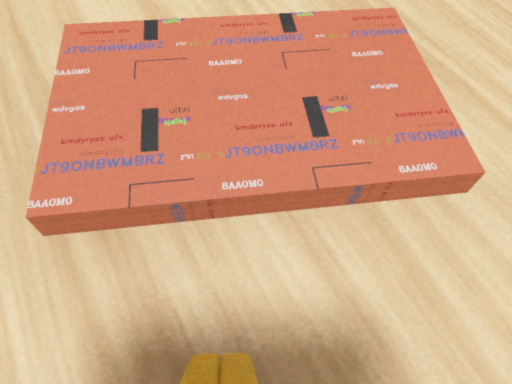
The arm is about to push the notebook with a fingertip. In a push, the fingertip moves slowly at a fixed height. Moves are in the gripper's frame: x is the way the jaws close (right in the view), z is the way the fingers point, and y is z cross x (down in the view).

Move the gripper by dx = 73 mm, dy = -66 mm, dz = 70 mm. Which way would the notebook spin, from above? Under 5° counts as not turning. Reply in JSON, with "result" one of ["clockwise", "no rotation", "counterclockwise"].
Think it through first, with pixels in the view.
The push goes from (221, 361) to (415, 90).
In the view, it goes mostly up.
The center of mass is at (249, 101).
The push's line passes right of the center of mass.
Pushing up, right of the center of mass, turns it counterclockwise.
Answer: {"result": "counterclockwise"}
